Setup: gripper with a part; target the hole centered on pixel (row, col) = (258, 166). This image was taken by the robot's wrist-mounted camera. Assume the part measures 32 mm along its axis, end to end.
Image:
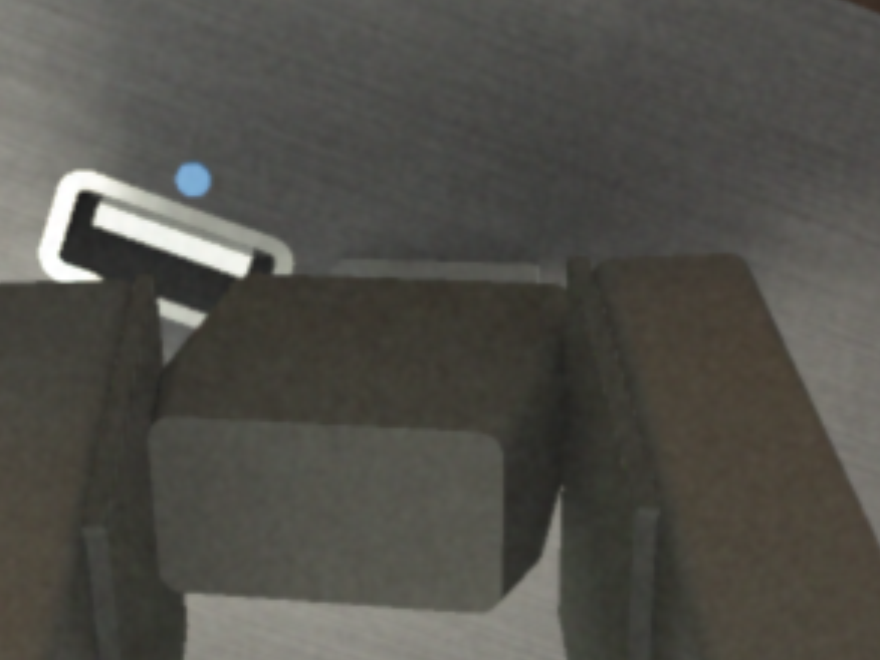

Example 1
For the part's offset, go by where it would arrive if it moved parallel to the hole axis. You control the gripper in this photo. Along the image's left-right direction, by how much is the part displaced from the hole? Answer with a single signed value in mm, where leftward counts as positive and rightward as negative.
-16.4 mm
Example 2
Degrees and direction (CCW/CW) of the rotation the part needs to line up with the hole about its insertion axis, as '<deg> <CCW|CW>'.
22 CW
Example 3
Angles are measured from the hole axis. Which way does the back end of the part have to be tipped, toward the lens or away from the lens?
Away from the lens
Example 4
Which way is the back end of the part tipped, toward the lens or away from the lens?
Toward the lens
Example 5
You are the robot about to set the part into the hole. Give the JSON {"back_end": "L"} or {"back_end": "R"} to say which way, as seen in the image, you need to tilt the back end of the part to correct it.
{"back_end": "R"}
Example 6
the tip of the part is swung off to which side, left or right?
right
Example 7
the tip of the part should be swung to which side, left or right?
left
